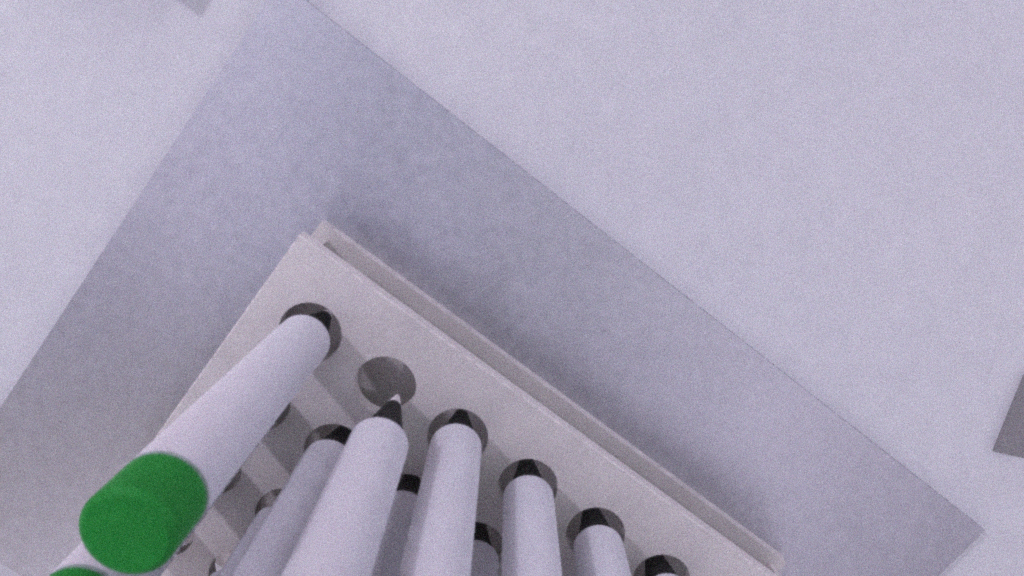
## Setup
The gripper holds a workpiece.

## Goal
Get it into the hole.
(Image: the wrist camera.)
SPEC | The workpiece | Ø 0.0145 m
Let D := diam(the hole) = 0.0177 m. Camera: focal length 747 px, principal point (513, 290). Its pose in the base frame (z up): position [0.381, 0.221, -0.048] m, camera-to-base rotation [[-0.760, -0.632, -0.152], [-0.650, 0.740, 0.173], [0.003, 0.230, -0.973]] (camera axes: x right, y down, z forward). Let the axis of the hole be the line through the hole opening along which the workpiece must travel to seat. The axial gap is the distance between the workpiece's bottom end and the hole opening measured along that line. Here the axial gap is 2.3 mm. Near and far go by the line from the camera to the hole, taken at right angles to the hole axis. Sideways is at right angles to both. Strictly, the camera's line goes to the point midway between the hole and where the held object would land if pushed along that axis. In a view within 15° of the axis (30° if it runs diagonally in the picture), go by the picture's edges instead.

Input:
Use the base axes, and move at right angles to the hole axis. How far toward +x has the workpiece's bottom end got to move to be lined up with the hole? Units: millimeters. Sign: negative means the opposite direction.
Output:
4.4
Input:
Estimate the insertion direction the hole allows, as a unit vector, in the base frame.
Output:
[0.00, 0.00, -1.00]
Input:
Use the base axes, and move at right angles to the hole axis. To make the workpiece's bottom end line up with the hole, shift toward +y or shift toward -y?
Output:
+y
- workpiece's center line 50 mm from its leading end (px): (363, 483)
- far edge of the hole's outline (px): (373, 412)
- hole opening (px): (385, 386)
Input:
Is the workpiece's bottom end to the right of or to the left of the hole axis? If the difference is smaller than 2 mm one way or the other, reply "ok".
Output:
right
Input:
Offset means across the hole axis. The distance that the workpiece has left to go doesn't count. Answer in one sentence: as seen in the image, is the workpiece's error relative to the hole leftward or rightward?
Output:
Its error is rightward.
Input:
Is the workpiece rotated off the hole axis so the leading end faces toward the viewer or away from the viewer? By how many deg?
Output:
toward, 1°
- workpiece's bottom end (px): (397, 396)
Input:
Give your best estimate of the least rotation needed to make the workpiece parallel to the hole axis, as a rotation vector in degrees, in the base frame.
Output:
[0, 0, 0]
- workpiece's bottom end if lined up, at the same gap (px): (383, 388)
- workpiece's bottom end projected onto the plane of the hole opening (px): (398, 393)
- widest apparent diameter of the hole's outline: 62 px
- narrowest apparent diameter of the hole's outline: 58 px
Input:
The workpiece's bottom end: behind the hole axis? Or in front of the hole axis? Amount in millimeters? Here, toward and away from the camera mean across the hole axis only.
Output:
behind, 0.6 mm
